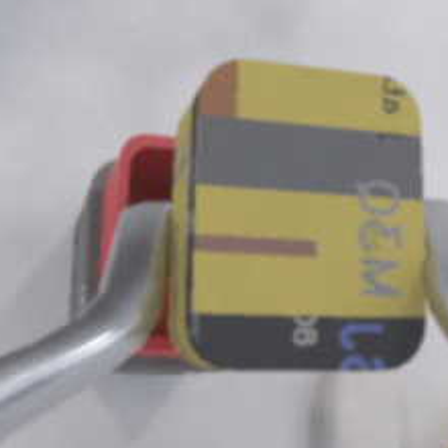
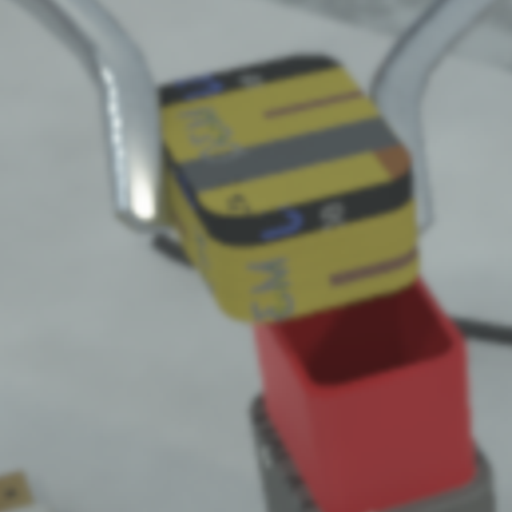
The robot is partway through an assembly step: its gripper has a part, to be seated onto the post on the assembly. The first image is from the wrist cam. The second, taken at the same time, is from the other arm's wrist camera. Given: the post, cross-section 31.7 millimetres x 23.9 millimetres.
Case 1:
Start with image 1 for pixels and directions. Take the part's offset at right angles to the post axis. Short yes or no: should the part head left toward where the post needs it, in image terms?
Yes

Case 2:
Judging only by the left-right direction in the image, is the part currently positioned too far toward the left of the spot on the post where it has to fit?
No

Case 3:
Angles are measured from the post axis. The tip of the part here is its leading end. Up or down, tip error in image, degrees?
Up 2°

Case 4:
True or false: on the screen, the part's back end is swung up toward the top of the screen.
False

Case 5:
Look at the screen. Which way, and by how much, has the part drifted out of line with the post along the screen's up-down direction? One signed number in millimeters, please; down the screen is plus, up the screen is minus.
+0.9 mm

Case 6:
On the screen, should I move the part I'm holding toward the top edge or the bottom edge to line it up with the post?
top
